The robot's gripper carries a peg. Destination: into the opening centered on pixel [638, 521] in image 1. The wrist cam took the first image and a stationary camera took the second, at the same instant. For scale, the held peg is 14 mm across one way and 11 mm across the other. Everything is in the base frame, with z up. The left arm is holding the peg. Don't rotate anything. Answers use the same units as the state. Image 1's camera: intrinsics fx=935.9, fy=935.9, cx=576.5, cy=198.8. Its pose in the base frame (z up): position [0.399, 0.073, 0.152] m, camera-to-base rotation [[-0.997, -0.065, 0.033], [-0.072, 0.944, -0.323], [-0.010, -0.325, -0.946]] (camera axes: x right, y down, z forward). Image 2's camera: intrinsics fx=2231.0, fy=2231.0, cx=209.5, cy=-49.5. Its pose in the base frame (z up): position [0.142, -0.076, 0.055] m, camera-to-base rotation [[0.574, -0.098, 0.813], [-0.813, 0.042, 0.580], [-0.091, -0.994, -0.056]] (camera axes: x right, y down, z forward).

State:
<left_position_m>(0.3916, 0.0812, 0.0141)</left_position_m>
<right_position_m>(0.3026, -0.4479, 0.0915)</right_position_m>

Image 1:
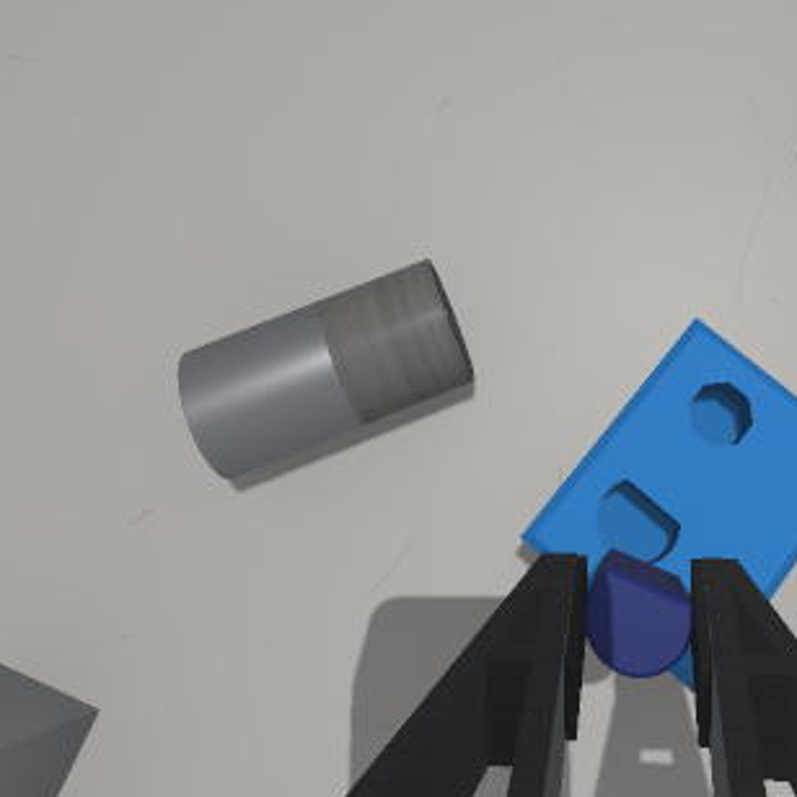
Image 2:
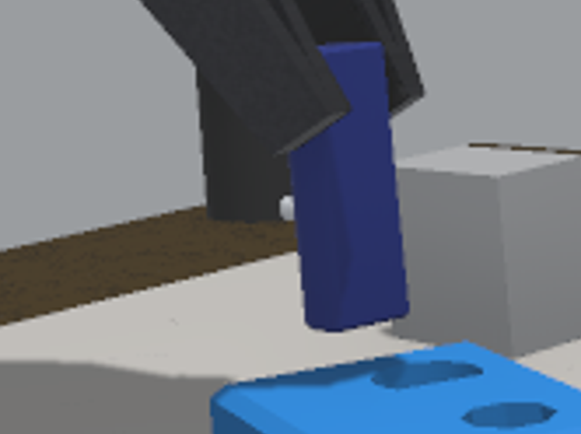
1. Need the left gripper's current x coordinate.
0.3916
